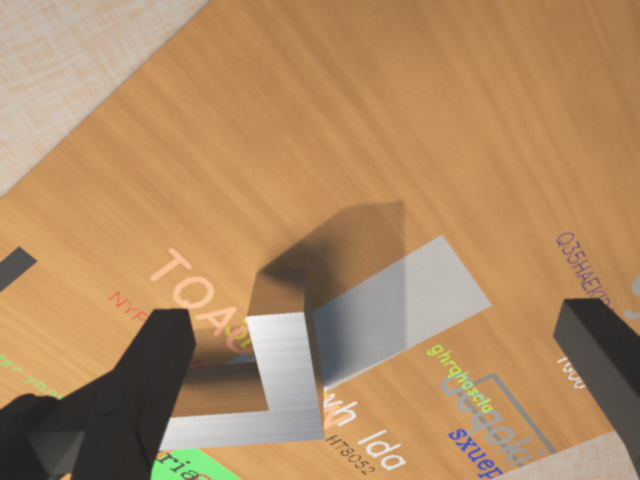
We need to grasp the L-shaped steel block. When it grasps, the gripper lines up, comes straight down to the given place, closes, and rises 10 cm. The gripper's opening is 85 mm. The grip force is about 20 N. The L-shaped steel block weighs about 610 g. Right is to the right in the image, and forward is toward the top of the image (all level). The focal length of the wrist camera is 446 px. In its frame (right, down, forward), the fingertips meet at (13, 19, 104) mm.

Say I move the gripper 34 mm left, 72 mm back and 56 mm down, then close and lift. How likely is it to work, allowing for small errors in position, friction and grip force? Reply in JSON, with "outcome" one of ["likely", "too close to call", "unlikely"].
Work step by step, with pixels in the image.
Open fingertips: (169, 368) and (369, 364)
Their height above the table: 14 mm
Way in: clear.
The fingers overlap it by 14 mm from their tips.
Width at the pads: 20 mm
Once gripped, the pads press on it about 5° from head-on.
Weight: about 610 g
Center of mass: (245, 382), 23 mm horizontally from the middle of where it's gripped
The pads can hold that.
Answer: {"outcome": "likely"}

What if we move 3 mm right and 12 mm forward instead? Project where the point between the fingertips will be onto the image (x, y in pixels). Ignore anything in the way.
(391, 279)

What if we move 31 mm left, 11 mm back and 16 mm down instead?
(252, 315)

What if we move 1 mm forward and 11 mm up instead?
(379, 354)
